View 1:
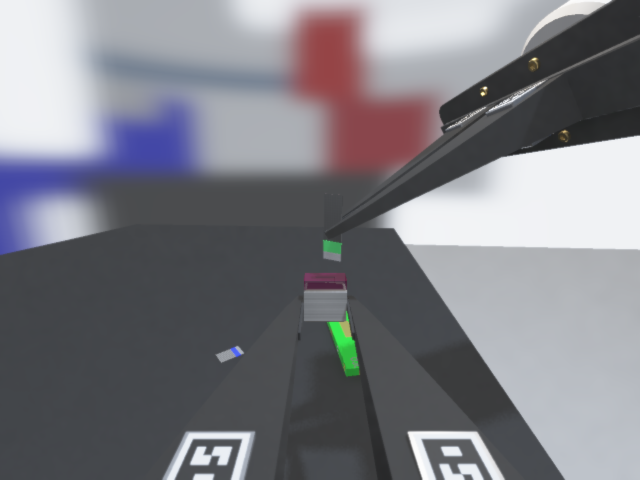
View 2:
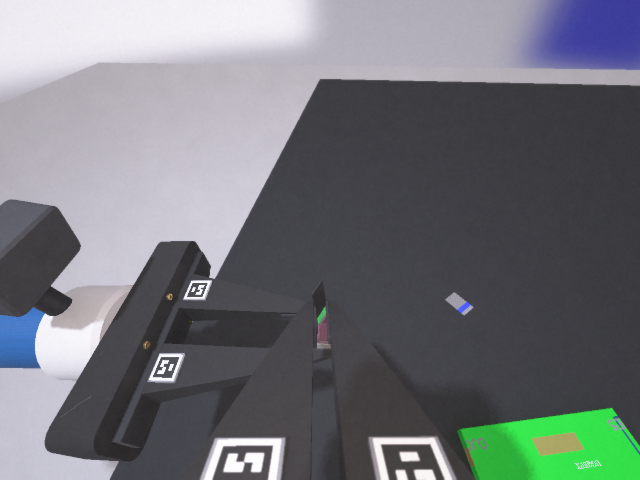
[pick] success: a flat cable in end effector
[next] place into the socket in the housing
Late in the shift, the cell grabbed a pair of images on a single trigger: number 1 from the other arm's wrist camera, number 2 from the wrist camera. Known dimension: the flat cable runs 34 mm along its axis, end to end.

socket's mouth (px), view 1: [325, 276]
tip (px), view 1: [331, 259]
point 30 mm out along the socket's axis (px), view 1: [325, 222]
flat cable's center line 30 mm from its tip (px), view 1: [333, 202]
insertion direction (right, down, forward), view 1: [0.00, 0.98, 0.19]
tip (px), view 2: [323, 319]
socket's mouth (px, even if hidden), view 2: [328, 322]
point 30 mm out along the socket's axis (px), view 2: [330, 296]
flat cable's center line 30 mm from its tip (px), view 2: [318, 291]
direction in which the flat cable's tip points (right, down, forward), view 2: [0.10, 0.68, 0.72]
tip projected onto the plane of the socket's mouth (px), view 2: [323, 327]
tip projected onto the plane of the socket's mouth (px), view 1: [331, 278]

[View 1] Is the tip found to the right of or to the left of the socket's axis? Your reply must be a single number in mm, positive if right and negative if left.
3.5

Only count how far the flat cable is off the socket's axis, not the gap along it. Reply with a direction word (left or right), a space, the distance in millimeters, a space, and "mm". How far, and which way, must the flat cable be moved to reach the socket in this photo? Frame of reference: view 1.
left 3.5 mm

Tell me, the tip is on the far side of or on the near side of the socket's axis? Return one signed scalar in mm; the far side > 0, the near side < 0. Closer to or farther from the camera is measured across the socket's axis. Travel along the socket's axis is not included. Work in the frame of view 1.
-3.2

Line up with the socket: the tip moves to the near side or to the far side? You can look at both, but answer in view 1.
far side

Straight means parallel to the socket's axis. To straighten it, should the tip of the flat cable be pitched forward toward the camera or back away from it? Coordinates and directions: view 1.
The tip should be pitched forward toward the camera.

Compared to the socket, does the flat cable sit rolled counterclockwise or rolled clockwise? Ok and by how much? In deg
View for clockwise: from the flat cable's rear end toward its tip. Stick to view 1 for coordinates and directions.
clockwise, 28.8 deg

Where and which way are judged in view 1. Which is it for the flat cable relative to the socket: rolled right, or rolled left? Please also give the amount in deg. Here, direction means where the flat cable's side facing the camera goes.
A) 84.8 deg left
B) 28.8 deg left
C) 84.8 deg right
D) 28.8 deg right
B

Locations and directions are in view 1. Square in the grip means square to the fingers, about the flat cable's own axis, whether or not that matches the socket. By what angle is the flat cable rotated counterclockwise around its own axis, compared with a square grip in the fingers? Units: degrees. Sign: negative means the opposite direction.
-31.9

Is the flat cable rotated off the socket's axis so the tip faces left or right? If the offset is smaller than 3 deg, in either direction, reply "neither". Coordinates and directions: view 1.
neither

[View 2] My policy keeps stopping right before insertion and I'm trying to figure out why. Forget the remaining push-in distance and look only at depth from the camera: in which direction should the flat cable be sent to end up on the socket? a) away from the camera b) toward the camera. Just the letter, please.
a

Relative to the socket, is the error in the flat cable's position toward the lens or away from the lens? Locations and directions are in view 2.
Toward the lens
